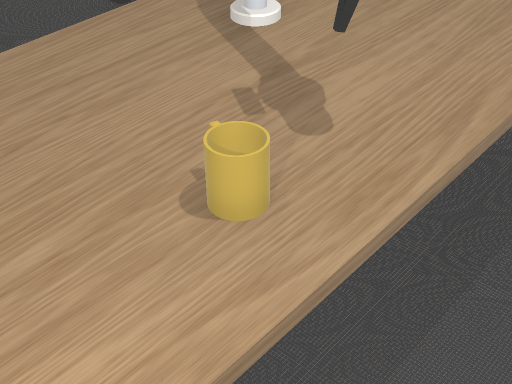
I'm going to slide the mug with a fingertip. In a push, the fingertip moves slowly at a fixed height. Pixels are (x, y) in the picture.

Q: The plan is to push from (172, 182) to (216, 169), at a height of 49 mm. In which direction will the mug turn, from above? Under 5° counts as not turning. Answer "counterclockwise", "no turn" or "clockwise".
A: no turn
